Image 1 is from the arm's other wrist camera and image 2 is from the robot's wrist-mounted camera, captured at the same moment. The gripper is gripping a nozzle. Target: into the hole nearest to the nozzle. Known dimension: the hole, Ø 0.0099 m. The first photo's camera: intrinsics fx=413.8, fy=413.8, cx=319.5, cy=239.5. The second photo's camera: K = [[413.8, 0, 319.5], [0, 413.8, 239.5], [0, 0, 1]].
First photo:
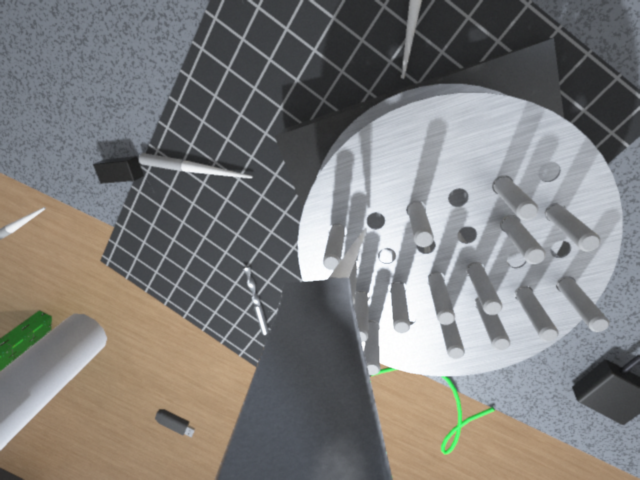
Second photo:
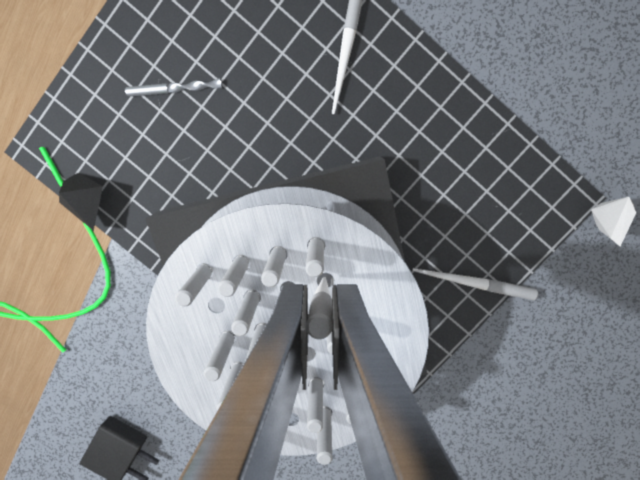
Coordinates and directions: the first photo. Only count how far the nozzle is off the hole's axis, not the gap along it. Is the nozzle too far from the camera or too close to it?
Too far from the camera, by 1 mm.
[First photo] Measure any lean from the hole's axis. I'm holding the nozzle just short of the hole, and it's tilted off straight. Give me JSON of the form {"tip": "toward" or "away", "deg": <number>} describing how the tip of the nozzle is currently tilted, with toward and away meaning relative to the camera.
{"tip": "toward", "deg": 2}
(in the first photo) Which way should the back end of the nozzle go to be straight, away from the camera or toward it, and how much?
Toward the camera, 2 degrees.
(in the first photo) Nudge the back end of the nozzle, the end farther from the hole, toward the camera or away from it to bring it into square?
Toward the camera
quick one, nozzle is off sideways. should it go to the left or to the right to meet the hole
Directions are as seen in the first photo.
to the right
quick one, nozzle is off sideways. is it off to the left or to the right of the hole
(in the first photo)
to the left
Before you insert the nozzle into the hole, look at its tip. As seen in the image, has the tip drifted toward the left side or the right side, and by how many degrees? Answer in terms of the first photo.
The right side, 12 degrees
